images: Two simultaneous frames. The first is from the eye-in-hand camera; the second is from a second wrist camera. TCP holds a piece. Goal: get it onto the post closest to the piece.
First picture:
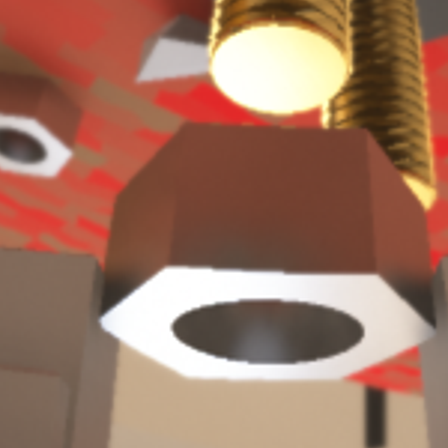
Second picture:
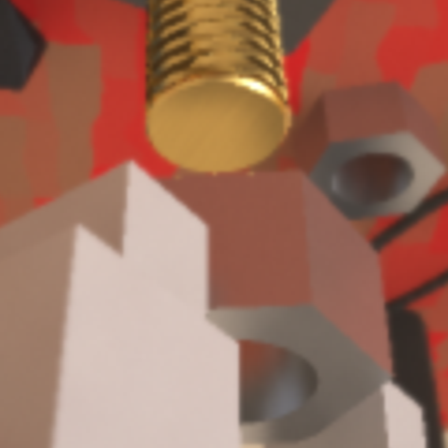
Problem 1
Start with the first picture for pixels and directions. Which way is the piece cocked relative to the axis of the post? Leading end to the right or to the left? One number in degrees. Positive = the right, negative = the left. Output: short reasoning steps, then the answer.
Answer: Leading end at (270, 203)
20 mm back along its center line: (267, 332)
If it were straight, that would be at (261, 332)
The difference has a component of 5.3 px to the right
At about 7.88 px/mm, that's 5.3 / 7.88 = 0.7 mm
Its back end leans asin(0.7 / 20) = 2° that way, so its leading end points to the left
So: -2
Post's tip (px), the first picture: (279, 71)
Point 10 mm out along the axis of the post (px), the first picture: (276, 120)
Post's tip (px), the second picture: (217, 129)
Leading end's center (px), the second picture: (223, 259)
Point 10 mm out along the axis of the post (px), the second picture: (219, 178)
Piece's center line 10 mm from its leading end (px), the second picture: (224, 319)
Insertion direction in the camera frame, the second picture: [-0.02, -0.78, 0.62]
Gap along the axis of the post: 25.0 mm
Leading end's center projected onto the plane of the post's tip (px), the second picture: (217, 129)
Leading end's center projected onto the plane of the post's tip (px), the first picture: (279, 71)
